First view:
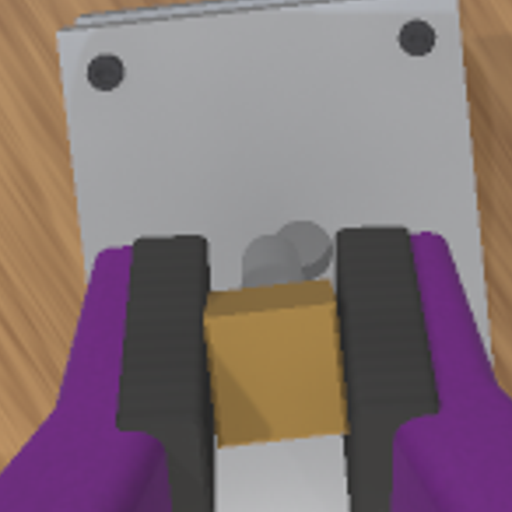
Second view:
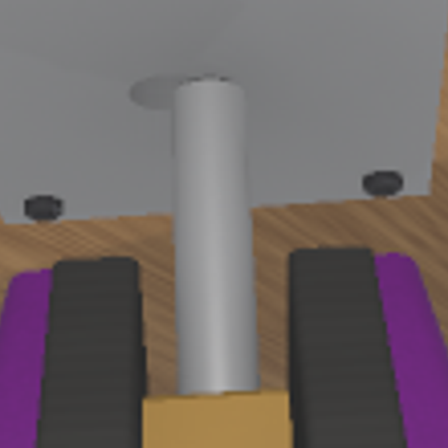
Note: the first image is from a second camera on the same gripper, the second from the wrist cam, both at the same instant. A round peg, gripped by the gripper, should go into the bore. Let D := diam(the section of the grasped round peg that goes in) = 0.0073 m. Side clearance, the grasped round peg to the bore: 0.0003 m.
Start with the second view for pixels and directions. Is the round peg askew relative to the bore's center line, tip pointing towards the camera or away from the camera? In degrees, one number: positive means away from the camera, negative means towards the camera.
-1.4

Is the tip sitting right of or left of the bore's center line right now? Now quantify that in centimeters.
Right, 0.38 cm

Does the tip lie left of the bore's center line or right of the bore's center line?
Right

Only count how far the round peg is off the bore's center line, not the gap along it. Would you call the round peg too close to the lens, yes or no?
Yes

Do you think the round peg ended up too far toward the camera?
Yes
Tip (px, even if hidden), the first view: [271, 261]
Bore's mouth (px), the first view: [301, 251]
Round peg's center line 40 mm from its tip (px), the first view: [277, 377]
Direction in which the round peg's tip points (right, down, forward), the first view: [-0.03, -0.05, 1.00]
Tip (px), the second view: [207, 88]
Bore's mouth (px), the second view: [168, 93]
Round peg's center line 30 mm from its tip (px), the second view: [219, 398]
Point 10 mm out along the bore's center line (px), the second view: [171, 187]
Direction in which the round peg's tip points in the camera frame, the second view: [-0.05, -0.86, 0.51]
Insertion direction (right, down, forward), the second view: [-0.05, -0.85, 0.53]
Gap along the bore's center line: 0.02 cm
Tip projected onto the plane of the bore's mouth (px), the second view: [207, 86]
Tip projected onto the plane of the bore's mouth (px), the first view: [271, 260]

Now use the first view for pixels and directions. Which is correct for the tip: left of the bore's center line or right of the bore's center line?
Left

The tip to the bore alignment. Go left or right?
Right
